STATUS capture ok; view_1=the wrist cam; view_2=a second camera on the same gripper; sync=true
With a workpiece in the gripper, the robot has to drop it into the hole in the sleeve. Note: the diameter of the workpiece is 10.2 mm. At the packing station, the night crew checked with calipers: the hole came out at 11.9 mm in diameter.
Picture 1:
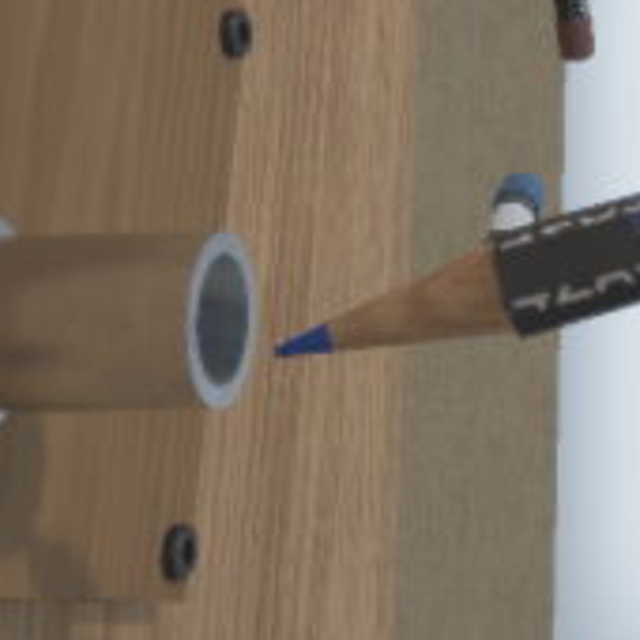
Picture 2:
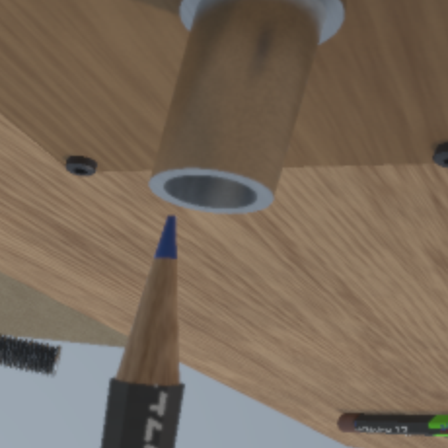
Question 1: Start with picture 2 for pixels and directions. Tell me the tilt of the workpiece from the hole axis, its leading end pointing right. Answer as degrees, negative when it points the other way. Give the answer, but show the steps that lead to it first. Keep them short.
Leading end at (171, 215)
20 mm back along its center line: (149, 368)
If it were straight, that would be at (130, 365)
The difference has a component of 18.7 px right
At about 7.53 px/mm, that's 18.7 / 7.53 = 2.5 mm
Its tail end leans asin(2.5 / 20) = 7° that way, so its leading end points left
Answer: -7
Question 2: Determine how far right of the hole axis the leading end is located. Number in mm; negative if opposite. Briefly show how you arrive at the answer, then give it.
Leading end at (171, 215), hole at (209, 192)
Gap along the axis ≈ 3.9 mm
Pushed straight in, it lands at (179, 185)
Its miss has a component of 30.8 px left
Scale that way ≈ 7.91 px/mm
Offset = 30.8 / 7.91 = 3.9 mm
Answer: -3.9
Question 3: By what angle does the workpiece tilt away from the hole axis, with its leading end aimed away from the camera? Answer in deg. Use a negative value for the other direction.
-14
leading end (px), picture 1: (276, 352)
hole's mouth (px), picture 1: (223, 319)
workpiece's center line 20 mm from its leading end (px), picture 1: (490, 290)
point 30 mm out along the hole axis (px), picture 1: (557, 313)
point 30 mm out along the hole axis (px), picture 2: (146, 416)
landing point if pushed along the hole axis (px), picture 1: (233, 353)
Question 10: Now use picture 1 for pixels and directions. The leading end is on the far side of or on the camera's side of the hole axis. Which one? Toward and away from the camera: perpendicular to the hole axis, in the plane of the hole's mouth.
far side
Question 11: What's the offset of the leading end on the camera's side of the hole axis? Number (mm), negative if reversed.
-2.6
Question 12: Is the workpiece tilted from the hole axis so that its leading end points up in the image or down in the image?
down
